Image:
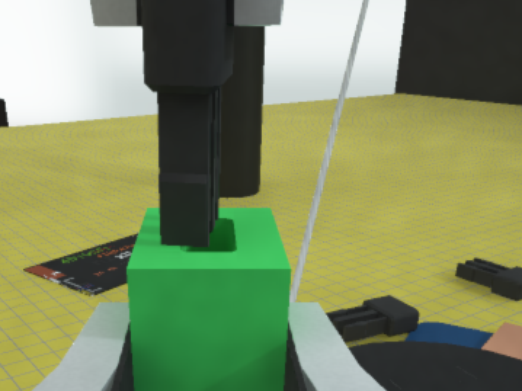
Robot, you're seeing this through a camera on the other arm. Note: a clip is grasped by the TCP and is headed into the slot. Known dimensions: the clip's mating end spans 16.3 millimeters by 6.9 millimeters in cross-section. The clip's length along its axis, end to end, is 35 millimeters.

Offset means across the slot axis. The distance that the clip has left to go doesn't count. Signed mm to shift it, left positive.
-3 mm
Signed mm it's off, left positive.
3 mm
